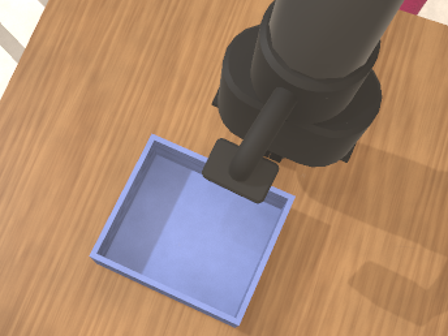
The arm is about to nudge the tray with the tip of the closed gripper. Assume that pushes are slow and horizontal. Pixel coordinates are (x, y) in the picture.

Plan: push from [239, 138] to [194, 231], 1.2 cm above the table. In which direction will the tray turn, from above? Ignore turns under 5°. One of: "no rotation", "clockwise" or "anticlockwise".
no rotation
